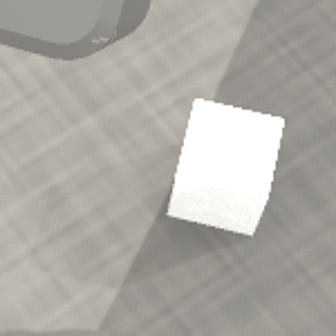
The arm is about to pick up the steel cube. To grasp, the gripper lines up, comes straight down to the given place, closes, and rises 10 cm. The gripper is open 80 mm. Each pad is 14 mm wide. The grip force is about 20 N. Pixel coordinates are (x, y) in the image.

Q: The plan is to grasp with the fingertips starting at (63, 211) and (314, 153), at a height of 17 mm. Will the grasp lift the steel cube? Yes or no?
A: Yes
